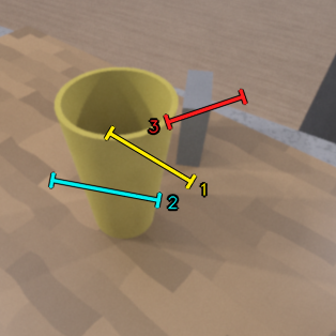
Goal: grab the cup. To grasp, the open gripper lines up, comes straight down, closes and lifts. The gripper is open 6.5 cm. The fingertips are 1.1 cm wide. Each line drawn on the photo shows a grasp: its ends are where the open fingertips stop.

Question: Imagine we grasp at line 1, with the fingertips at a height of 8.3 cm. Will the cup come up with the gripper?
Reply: Yes.
